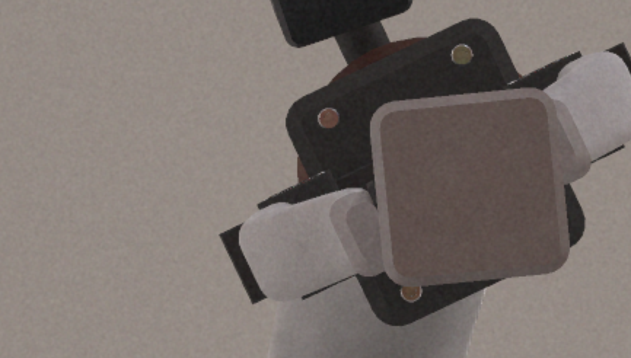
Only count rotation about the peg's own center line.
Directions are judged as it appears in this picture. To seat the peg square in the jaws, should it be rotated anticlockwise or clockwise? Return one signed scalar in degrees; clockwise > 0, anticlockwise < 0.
-20

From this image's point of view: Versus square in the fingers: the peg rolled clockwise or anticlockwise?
Clockwise
